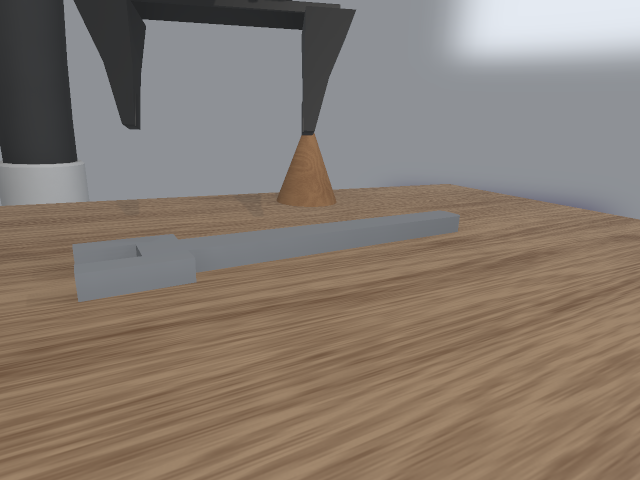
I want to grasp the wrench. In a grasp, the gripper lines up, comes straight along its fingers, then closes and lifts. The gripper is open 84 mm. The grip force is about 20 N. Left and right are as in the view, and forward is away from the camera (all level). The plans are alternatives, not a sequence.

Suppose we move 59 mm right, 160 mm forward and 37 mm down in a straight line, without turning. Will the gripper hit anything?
No

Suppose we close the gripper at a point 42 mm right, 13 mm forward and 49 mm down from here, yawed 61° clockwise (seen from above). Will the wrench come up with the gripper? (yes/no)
no

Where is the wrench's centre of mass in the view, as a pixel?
(295, 241)

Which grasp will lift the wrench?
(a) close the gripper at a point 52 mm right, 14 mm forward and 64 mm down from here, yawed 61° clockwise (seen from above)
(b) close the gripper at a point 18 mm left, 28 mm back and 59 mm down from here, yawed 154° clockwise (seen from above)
(a)

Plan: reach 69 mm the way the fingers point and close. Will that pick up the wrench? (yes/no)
no

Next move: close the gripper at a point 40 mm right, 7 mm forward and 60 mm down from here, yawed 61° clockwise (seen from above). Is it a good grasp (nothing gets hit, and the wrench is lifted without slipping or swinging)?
Yes

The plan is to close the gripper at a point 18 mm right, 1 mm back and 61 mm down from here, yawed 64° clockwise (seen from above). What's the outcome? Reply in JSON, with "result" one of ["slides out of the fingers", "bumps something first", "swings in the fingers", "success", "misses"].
{"result": "success"}

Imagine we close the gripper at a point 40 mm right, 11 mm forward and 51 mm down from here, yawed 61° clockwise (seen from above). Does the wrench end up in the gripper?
No.

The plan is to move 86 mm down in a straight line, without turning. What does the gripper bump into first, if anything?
The wrench
